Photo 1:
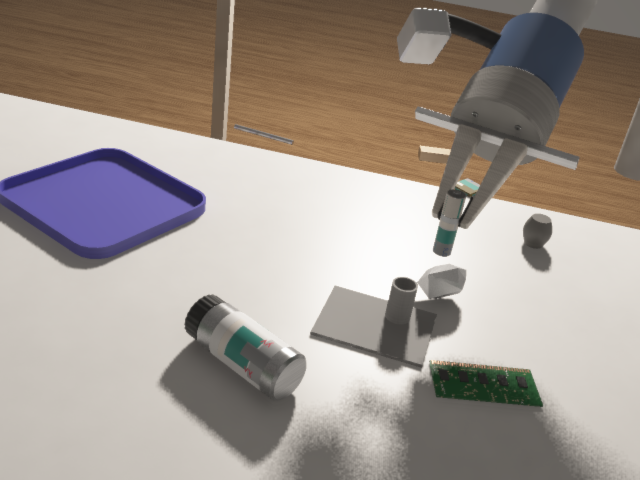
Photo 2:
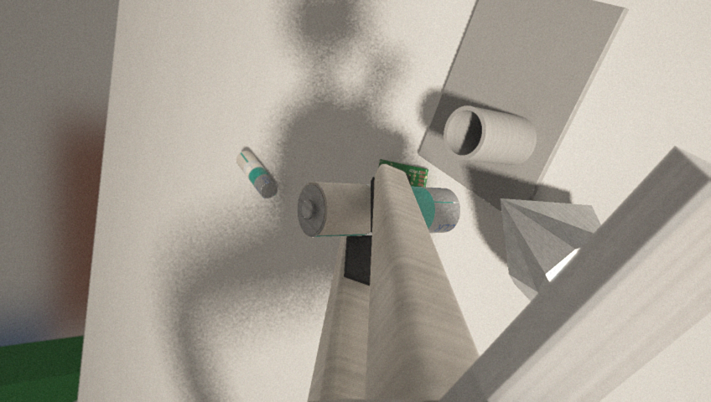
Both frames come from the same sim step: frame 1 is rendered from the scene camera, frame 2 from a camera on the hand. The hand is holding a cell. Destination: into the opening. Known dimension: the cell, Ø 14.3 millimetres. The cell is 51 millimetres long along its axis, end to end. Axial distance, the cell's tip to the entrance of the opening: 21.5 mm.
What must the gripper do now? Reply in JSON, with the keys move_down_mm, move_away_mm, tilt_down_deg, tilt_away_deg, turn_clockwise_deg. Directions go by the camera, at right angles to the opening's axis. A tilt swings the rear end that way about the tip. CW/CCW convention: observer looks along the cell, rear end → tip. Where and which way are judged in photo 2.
{"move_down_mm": -26.7, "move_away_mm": 13.4, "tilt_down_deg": 0, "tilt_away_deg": 0, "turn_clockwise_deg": 0}
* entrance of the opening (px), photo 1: [405, 284]
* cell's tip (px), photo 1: [441, 251]
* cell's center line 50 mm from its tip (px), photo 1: [456, 193]
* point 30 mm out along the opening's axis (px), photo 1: [413, 250]
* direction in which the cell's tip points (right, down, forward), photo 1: [-0.12, 0.84, 0.53]
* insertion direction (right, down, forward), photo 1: [-0.12, 0.84, 0.53]
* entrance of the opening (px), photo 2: [463, 132]
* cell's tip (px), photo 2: [443, 210]
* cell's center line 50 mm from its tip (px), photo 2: [310, 209]
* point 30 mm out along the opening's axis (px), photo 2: [403, 123]
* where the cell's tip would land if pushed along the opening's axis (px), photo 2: [486, 210]
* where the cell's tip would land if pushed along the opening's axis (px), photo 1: [435, 275]
